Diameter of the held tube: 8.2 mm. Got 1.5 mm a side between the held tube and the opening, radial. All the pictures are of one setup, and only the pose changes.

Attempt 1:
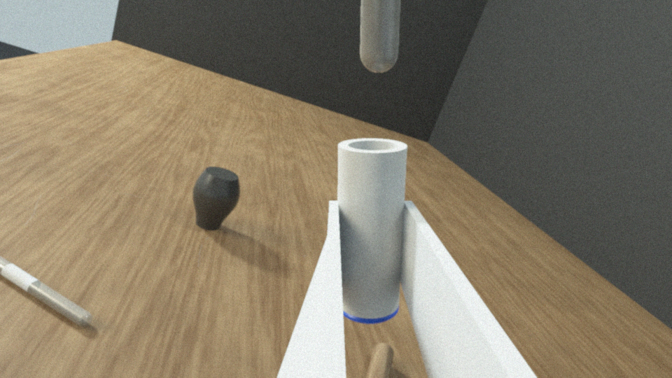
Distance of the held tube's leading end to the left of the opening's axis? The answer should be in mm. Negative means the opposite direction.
-0.9
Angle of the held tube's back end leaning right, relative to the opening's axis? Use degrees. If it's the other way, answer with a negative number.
0

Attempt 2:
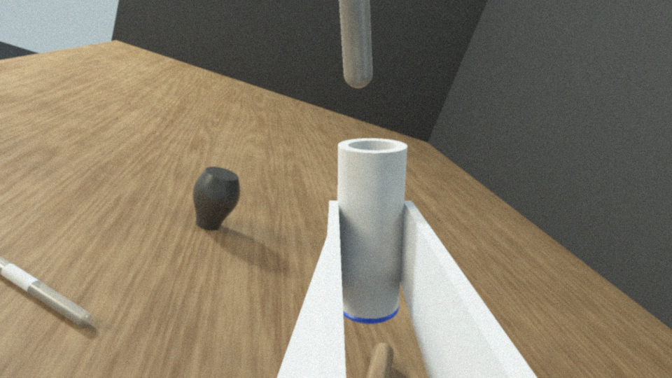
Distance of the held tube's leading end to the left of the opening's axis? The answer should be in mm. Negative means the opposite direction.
3.8
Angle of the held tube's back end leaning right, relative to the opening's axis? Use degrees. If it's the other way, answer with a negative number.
-4

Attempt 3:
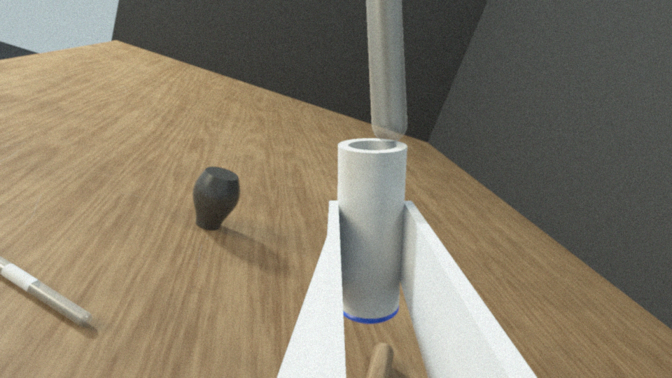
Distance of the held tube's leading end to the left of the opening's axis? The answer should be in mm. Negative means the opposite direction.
-4.1
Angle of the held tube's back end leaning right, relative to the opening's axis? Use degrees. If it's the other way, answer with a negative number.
-5

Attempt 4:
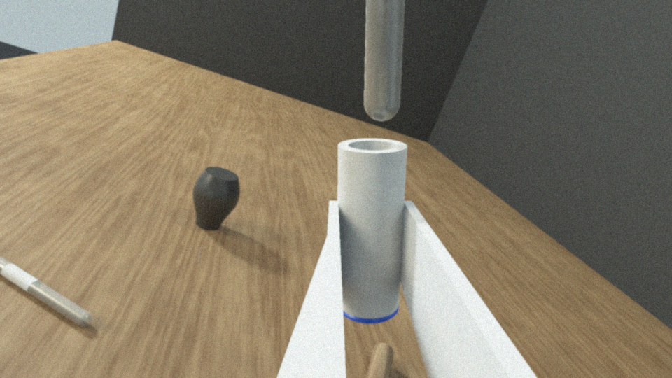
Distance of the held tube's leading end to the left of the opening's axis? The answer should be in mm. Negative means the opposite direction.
-1.9
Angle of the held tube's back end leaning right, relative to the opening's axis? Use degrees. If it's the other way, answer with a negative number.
0

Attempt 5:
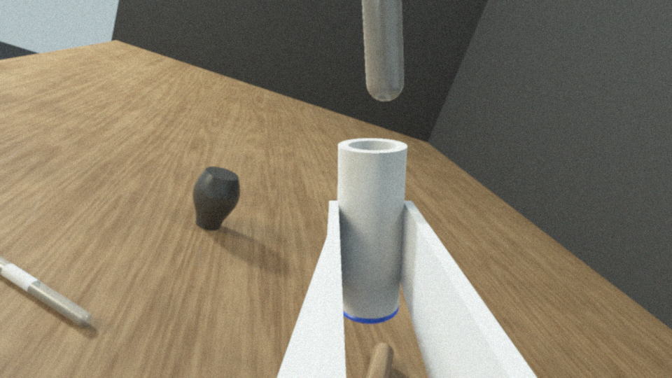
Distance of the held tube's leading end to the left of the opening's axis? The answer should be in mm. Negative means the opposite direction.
-2.7
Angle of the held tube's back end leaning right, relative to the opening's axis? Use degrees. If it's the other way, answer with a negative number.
-4

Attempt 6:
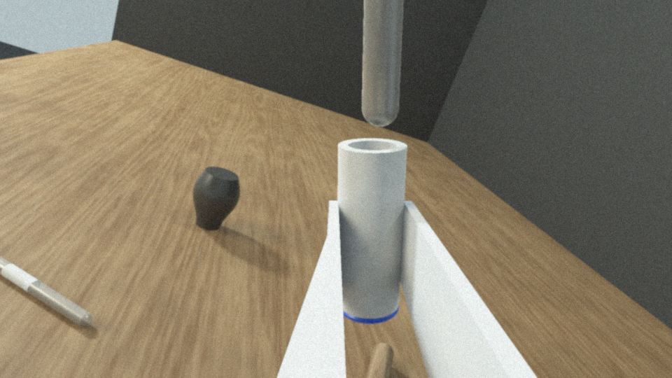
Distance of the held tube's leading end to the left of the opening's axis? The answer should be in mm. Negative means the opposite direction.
-1.5
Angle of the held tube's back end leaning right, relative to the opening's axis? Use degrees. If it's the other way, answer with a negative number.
0

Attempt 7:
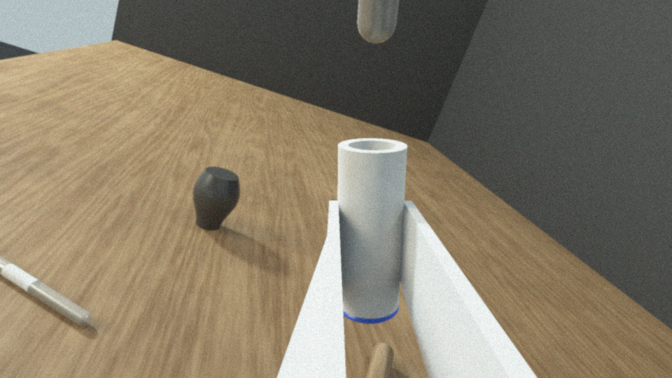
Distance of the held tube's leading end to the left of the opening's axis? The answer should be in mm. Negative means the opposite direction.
0.0
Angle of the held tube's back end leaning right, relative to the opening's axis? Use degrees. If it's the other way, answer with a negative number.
4

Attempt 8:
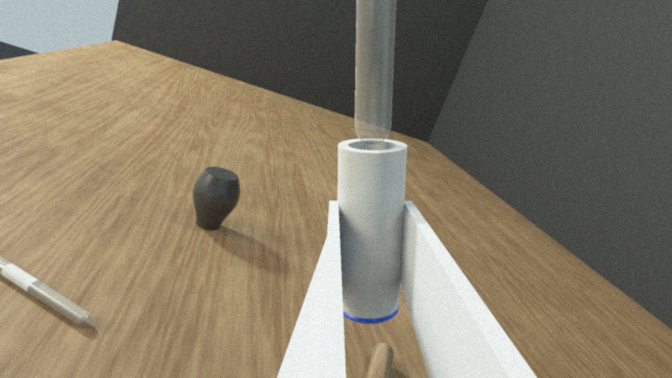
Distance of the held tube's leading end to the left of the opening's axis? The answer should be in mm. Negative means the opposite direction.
0.0
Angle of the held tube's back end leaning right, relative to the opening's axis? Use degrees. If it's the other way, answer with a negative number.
0
